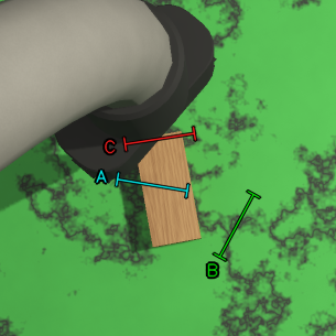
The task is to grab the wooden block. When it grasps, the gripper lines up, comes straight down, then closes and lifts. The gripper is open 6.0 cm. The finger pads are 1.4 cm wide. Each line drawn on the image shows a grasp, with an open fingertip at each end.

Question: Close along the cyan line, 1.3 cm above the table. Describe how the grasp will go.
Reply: A finger hits the wooden block on the way in.
